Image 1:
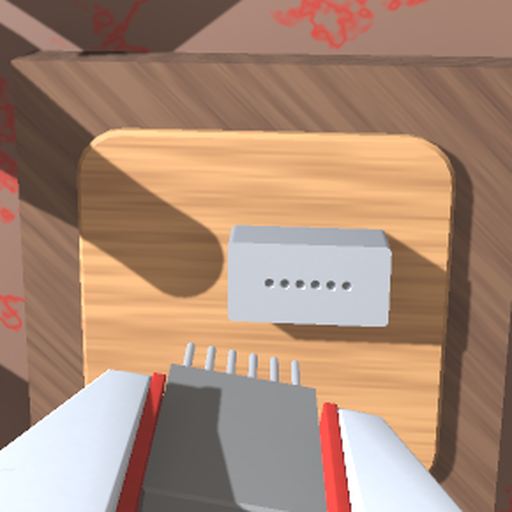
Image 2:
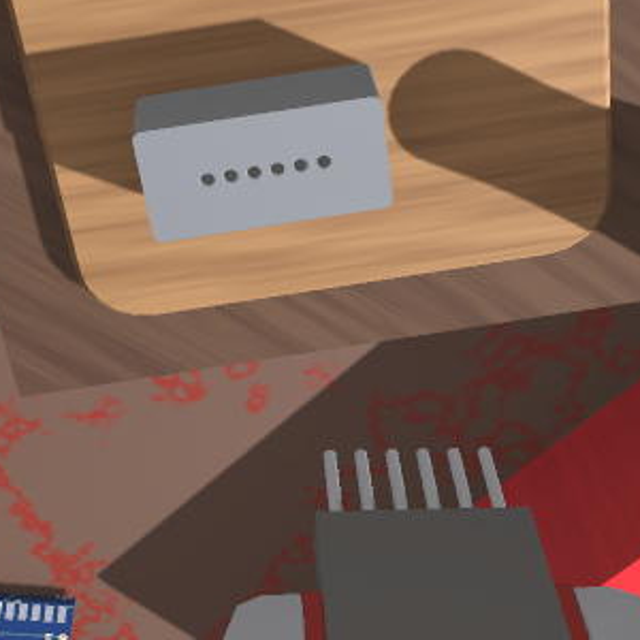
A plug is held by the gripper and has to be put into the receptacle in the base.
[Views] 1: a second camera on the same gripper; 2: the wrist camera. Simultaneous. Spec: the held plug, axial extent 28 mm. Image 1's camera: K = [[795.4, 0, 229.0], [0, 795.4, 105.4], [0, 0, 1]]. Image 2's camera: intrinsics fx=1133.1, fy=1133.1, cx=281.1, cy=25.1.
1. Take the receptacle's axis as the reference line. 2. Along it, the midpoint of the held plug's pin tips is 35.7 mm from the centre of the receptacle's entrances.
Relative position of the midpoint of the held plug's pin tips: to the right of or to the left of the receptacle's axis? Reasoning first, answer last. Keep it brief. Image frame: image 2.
Leading end at [406, 453], receptacle at [265, 171]
Gap along the axis ≈ 35.7 mm
Pushed straight in, it lands at [351, 212]
Its miss has a component of 78.1 px to the right
Scale that way ≈ 9.15 px/mm
Offset = 78.1 / 9.15 = 8.5 mm
=> Right

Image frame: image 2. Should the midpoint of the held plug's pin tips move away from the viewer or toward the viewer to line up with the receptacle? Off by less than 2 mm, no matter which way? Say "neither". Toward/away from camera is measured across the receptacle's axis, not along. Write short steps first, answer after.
Image 2: leading end at [406, 453], receptacle at [265, 171]
Image 1: leading end at [243, 355], receptacle at [308, 284]
Let g be the gap along the axis, d the offset away from image 2's camera, and s the offset to the right in image 2
s ≈ 8.5 mm
In image 2 it looks 24.0 mm out along the axis: 0.52 g + 0.85 d - 0.06 s = 24.0
In image 1 it looks 8.0 mm out along the axis: 0.42 g - 0.91 d - 0.04 s = 8.0
Solving: g = 35.4 mm, d = 7.2 mm
=> Toward

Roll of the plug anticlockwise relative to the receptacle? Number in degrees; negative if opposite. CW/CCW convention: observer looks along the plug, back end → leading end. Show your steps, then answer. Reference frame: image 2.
Across its leading end, its midline runs from [325, 454] to [487, 451]
Matched to the receptacle, that would run from [325, 464] to [488, 442]
So it's rolled about 9° clockwise
=> -9

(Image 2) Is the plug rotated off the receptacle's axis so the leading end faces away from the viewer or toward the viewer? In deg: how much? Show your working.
If it were straight, the plug would be seen about 45° from end-on
It's seen about 45° from end-on
Its back end leans 45 - 45 = 0°
=> 0°

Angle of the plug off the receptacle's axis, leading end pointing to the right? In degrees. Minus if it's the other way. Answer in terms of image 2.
1
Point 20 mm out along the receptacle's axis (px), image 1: [311, 345]
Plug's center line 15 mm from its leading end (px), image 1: [237, 431]
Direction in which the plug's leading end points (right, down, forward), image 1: [0.05, -0.21, 0.98]
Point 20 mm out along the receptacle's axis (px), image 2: [277, 283]
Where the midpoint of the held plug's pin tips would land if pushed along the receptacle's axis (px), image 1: [256, 244]
